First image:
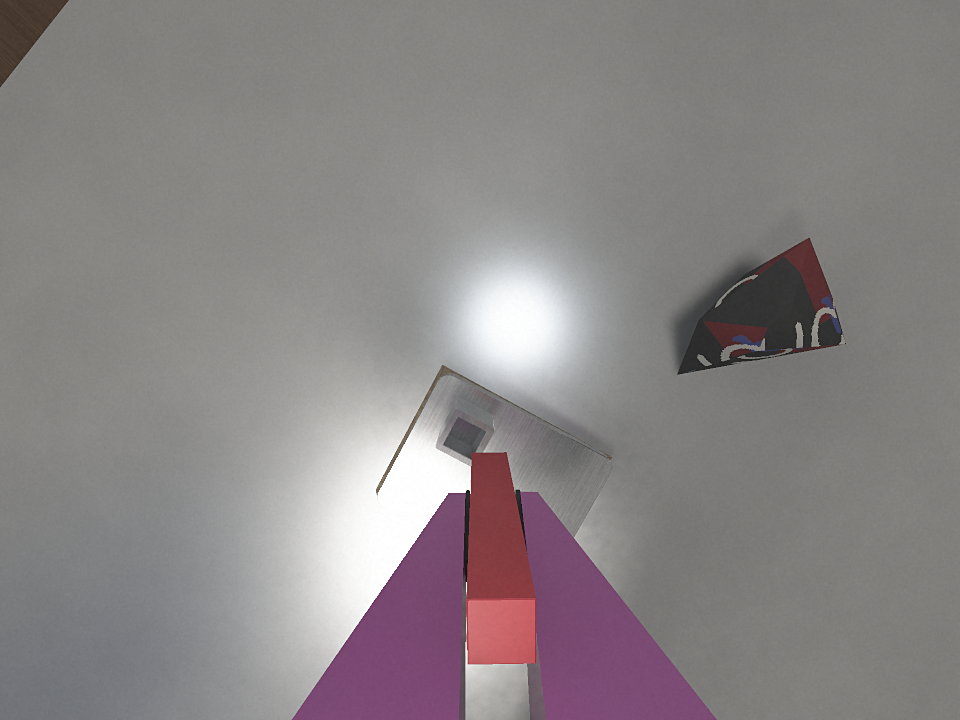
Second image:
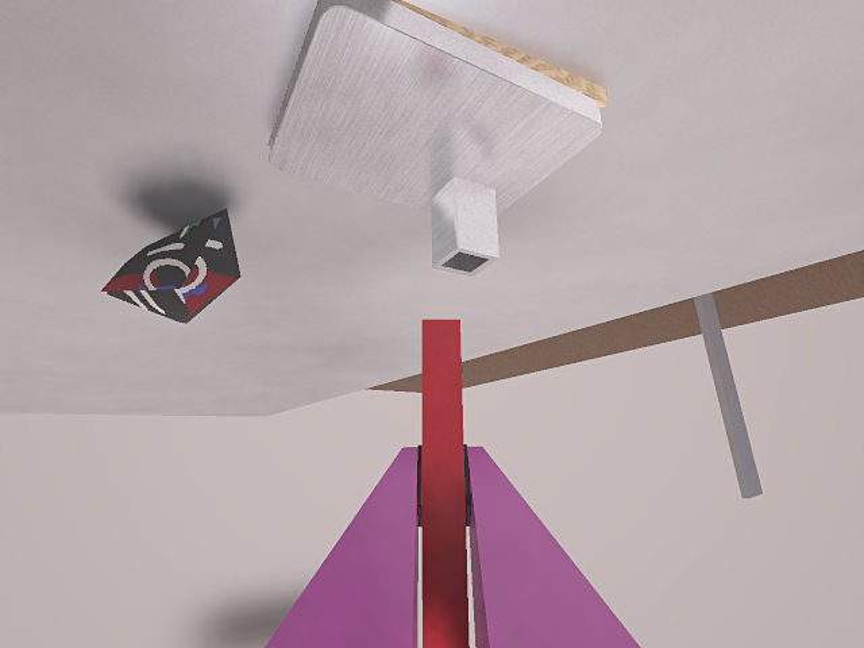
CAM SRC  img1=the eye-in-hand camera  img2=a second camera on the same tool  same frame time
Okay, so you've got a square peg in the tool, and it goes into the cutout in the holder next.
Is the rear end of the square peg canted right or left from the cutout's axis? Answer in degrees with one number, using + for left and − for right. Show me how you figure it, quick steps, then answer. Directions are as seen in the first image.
Tip at (489, 469)
50 mm back along its center line: (494, 543)
If it were straight, that would be at (493, 544)
The difference has a component of 1.2 px right
At about 4.99 px/mm, that's 1.2 / 4.99 = 0.2 mm
Its rear end leans asin(0.2 / 50) = 0° that way
=> 0
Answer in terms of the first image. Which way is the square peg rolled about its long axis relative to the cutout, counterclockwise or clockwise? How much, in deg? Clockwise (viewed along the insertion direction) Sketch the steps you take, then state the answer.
Across its tip, its midline runs from (471, 469) to (506, 469)
Matched to the cutout, that would run from (474, 461) to (504, 477)
So it's rolled about 29° counterclockwise
=> counterclockwise, 29°
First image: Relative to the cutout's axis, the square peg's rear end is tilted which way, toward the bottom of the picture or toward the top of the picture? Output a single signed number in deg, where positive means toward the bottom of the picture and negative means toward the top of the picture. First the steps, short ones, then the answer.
Tip at (489, 469)
50 mm back along its center line: (494, 543)
If it were straight, that would be at (493, 544)
The difference has a component of 0.5 px toward the top of the picture
At about 4.81 px/mm, that's 0.5 / 4.81 = 0.1 mm
Its rear end leans asin(0.1 / 50) = 0° that way
=> 0
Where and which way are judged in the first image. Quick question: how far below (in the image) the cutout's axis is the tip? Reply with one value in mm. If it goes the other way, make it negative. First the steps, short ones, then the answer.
Tip at (489, 469), cutout at (464, 438)
Gap along the axis ≈ 20.5 mm
Pushed straight in, it lands at (488, 450)
Its miss has a component of 12.2 px toward the bottom of the picture
Scale that way ≈ 2.99 px/mm
Offset = 12.2 / 2.99 = 4.1 mm
=> 4.1
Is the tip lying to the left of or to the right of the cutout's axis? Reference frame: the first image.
right
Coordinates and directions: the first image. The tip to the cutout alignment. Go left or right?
left
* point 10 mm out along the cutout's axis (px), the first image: (463, 446)
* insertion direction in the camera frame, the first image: [0.00, -0.09, 1.00]
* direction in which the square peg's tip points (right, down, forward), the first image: [-0.01, -0.09, 1.00]
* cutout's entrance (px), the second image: (465, 263)
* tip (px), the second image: (440, 325)
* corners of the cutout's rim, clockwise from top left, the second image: (440, 266), (459, 252), (489, 259), (470, 273)
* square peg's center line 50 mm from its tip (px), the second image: (443, 522)
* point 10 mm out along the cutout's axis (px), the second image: (466, 294)
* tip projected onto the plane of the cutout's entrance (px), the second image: (439, 257)
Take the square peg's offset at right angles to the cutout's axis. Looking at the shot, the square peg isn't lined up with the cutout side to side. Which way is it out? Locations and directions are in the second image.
Left
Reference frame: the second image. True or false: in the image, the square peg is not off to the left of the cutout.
False
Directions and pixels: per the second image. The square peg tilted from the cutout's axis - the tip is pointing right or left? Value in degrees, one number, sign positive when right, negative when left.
0
